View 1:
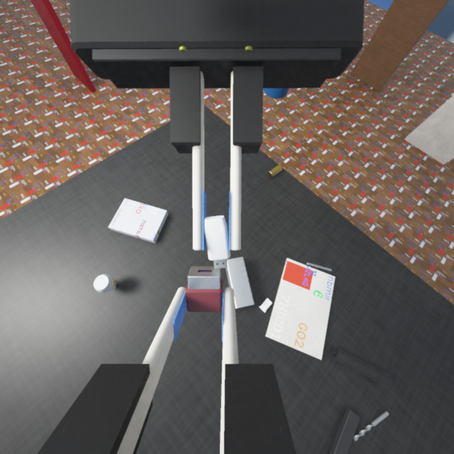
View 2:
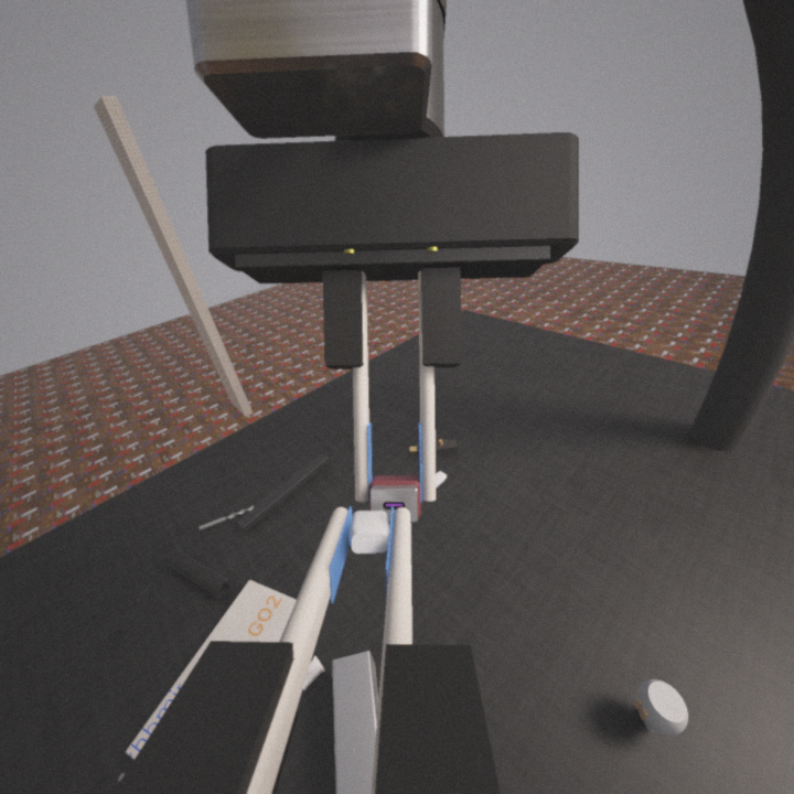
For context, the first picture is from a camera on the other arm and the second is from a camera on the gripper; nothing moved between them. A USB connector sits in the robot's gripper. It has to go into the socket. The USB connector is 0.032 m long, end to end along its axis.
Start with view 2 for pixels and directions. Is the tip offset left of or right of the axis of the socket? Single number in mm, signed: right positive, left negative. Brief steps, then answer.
Tip at (369, 515), socket at (393, 505)
Gap along the axis ≈ 0.6 mm
Pushed straight in, it lands at (369, 514)
Its miss has a component of 20.7 px left
Scale that way ≈ 2.5 px/mm
Offset = 20.7 / 2.5 = 8.3 mm
=> -8.3
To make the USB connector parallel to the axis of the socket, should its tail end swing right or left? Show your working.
Tip at (369, 515)
30 mm back along its center line: (369, 540)
If it were straight, that would be at (359, 542)
The difference has a component of 9.9 px right
At about 3.18 px/mm, that's 9.9 / 3.18 = 3.1 mm
Its tail end leans asin(3.1 / 30) = 6° that way, so its tip points left
=> Left
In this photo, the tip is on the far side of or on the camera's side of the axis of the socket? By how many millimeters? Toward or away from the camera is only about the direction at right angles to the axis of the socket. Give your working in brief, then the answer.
View 2: tip at (369, 515), socket at (393, 505)
View 1: tip at (221, 267), socket at (204, 271)
Let g be the gap along the axis, d the offset away from view 2's camera, and s the offset to the right in view 2
s ≈ -8.3 mm
In view 2 it looks 5.2 mm out along the axis: 0.25 g + 0.96 d + 0.11 s = 5.2
In view 1 it looks 1.6 mm out along the axis: 0.88 g + 0.43 d + 0.19 s = 1.6
Solving: g = 0.6 mm, d = 6.2 mm
=> Far side, 6.2 mm
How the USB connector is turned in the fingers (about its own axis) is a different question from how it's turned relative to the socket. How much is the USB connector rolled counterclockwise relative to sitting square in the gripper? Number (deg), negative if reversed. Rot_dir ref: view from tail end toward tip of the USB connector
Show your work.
Across its tip, its midline runs from (359, 515) to (379, 514)
Square in the fingers, that would run from (359, 515) to (379, 514)
So it's rolled about 0°
=> 0
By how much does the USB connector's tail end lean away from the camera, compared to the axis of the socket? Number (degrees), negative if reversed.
-2
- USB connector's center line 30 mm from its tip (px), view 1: (214, 221)
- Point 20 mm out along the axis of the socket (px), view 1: (203, 240)
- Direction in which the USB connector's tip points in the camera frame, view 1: [0.11, 0.95, 0.28]
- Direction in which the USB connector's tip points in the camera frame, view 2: [-0.08, 0.07, 0.99]
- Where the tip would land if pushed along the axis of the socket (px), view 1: (221, 268)
